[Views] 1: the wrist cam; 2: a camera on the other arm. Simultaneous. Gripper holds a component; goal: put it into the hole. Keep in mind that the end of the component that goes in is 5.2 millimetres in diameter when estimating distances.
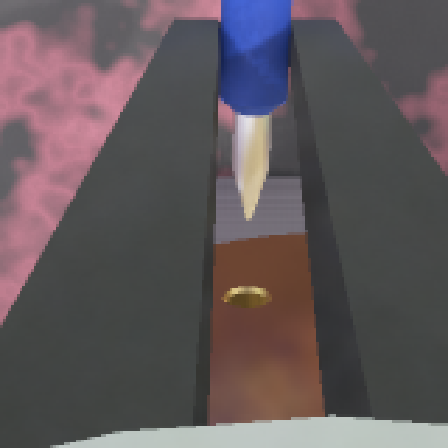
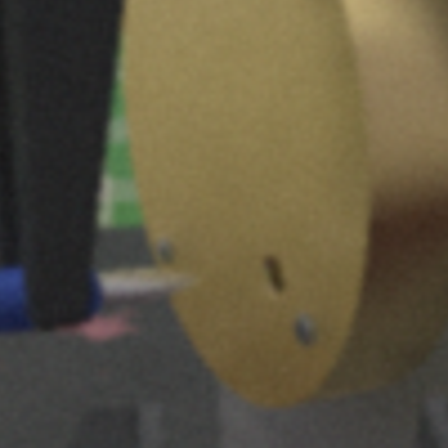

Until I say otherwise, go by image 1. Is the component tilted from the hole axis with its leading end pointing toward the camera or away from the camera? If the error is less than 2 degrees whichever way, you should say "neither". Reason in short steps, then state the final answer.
Leading end at (248, 218)
30 mm back along its center line: (256, 14)
If it were straight, that would be at (248, 11)
The difference has a component of 2.2 px toward the camera
At about 1.42 px/mm, that's 2.2 / 1.42 = 1.5 mm
Its tail end leans asin(1.5 / 30) = 3° that way, so its leading end points away from the camera
So: away
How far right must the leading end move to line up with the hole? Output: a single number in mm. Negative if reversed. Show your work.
Leading end at (248, 218), hole at (247, 297)
Gap along the axis ≈ 12.8 mm
Pushed straight in, it lands at (248, 302)
Its miss has a component of 1.0 px right
Scale that way ≈ 6.89 px/mm
Offset = 1.0 / 6.89 = 0.1 mm
So: -0.1
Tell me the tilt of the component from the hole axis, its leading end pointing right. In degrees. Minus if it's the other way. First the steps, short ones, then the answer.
Leading end at (248, 218)
30 mm back along its center line: (256, 14)
If it were straight, that would be at (248, 11)
The difference has a component of 7.2 px right
At about 7.33 px/mm, that's 7.2 / 7.33 = 1.0 mm
Its tail end leans asin(1.0 / 30) = 2° that way, so its leading end points left
So: -2
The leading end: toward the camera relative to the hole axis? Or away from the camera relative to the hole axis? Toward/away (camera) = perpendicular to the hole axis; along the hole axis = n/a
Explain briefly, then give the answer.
Image 1: leading end at (248, 218), hole at (247, 297)
Image 2: leading end at (197, 280), hole at (273, 277)
Let g be the gap along the axis, d the offset away from image 1's camera, and s the offset to the right in image 1
s ≈ 0.1 mm
In image 1 it looks 10.9 mm out along the axis: 0.91 g + 0.42 d = 10.9
In image 2 it looks -1.6 mm across the axis (down is positive): 0.95 d - 0.32 s = -1.6
Solving: g = 12.7 mm, d = -1.7 mm
So: toward
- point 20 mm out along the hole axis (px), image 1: (247, 166)
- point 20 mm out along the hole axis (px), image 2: (155, 298)
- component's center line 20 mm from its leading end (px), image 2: (74, 293)
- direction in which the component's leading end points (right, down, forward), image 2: [0.96, -0.12, 0.25]
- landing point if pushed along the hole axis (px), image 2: (272, 266)
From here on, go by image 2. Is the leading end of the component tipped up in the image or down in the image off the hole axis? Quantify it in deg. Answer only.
down, 3 degrees
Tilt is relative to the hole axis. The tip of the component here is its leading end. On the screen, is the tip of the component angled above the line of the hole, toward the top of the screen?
No
